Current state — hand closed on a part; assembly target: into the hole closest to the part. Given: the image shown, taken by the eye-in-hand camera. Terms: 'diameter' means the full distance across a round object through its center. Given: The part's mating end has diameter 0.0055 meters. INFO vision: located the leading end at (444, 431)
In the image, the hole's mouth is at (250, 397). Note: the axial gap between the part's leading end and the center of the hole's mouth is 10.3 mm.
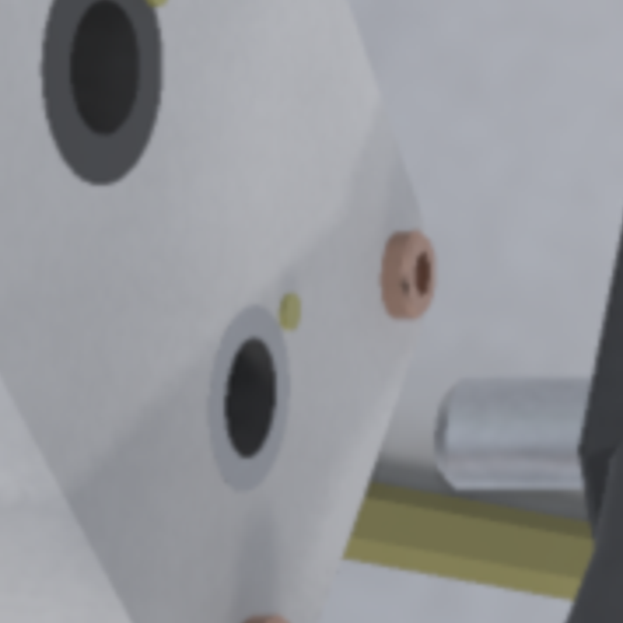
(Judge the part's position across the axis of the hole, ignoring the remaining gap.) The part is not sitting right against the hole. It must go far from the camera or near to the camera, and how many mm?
Near to the camera, by 0.7 mm.
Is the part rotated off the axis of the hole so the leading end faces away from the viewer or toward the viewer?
Toward
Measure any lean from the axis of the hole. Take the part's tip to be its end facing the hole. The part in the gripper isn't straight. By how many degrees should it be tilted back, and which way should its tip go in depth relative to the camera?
6°, tip away from the camera
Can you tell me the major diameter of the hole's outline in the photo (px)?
122
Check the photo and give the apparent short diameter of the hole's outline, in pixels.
52
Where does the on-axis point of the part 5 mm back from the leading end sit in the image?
(540, 431)
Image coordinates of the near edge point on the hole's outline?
(223, 397)
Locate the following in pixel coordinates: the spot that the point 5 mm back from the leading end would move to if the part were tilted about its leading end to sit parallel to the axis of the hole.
(538, 429)
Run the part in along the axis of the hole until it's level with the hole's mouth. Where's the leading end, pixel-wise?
(253, 437)
